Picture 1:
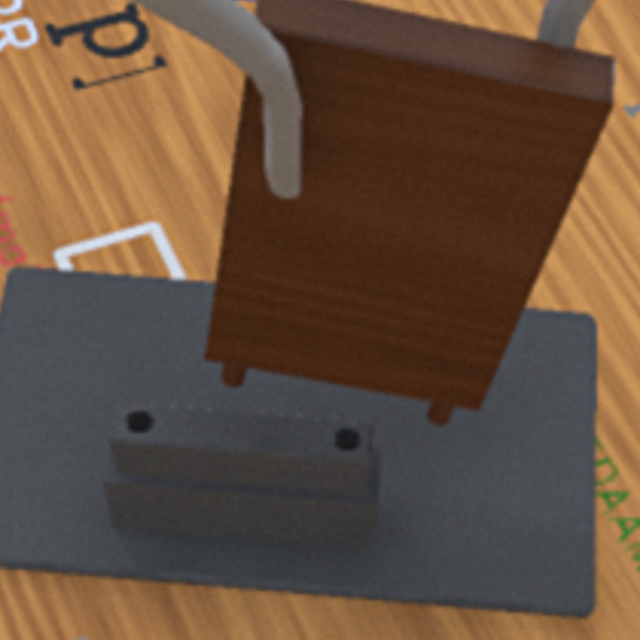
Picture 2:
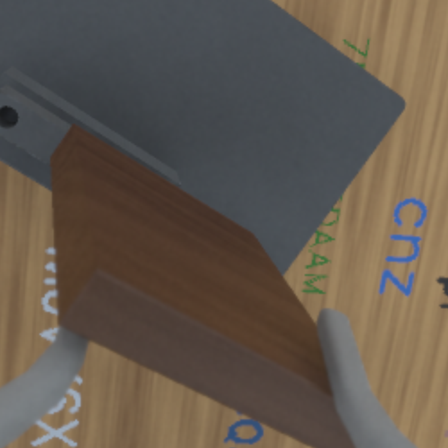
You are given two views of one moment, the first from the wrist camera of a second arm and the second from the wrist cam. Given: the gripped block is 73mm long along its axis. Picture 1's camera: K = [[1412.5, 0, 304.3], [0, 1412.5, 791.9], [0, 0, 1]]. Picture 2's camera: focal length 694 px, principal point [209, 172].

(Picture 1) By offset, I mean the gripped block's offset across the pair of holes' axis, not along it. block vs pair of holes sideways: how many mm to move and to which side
16.0 mm, left
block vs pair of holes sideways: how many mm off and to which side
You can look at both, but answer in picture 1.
16.0 mm, right
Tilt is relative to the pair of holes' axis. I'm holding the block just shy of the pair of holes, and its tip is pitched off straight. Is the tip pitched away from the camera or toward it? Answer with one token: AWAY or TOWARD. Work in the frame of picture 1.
AWAY
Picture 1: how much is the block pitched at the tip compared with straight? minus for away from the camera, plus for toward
-2°
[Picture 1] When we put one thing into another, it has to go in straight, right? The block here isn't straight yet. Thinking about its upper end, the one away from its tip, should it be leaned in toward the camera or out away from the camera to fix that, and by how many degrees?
Out away from the camera, 2 degrees.
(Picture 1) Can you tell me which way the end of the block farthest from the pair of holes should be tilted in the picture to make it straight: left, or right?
Left
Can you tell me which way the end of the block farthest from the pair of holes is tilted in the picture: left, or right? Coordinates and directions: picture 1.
Right
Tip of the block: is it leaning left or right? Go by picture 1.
Left.
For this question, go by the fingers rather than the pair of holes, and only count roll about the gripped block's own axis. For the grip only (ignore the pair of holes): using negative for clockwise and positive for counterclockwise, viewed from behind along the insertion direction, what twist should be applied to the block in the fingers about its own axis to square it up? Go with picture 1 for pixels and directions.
24°
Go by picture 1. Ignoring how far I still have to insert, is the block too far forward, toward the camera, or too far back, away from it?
It's too far back.
